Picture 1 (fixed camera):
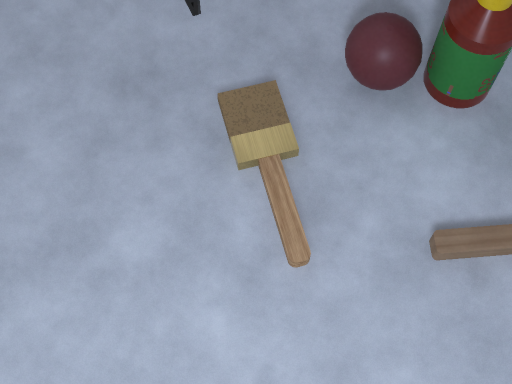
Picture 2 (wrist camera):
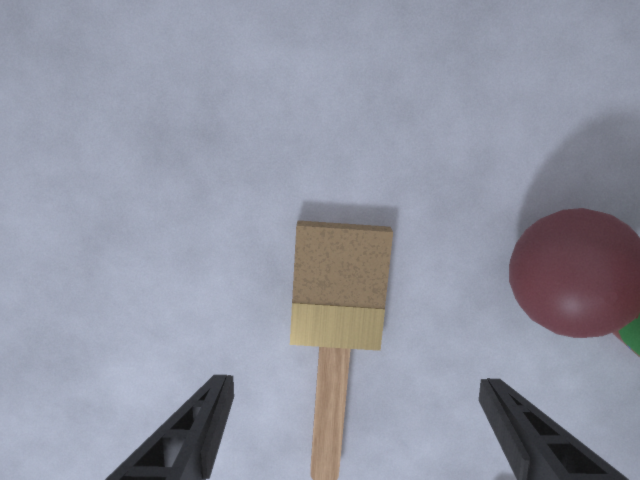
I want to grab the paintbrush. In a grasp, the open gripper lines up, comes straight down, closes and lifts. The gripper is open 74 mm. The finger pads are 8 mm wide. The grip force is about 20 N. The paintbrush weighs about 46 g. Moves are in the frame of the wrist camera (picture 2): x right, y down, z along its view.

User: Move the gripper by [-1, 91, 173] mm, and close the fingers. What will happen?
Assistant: It's held firmly, and lifts cleanly.

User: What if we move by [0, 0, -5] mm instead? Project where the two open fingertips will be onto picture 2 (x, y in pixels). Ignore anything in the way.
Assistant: [231, 390] and [484, 393]

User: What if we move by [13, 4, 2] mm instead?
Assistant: [275, 398] and [518, 402]

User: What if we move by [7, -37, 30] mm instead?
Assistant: [267, 260] and [473, 262]
